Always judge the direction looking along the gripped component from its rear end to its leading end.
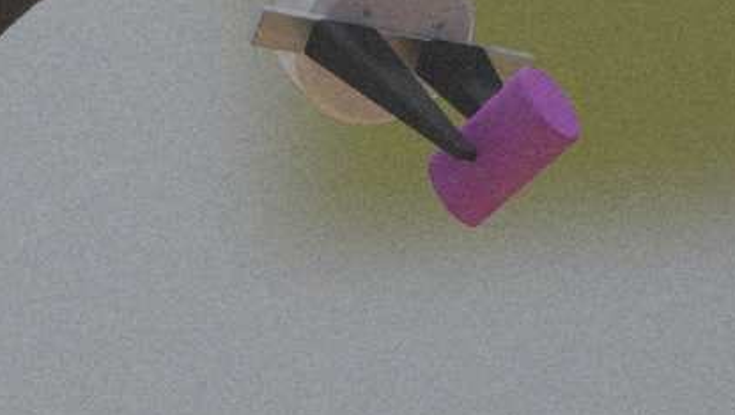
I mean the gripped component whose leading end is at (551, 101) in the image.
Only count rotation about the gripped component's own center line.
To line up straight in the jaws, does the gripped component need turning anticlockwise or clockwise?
anticlockwise
